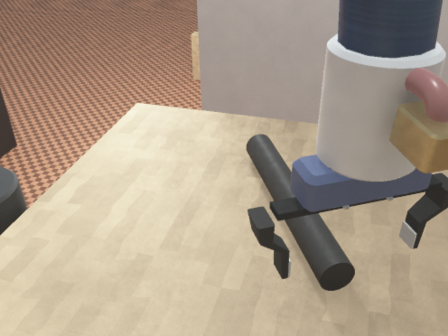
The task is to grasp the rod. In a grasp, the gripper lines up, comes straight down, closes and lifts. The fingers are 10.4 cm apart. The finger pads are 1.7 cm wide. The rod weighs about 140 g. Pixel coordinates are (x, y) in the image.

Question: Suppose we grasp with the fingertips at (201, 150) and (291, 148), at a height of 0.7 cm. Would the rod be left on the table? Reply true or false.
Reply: true
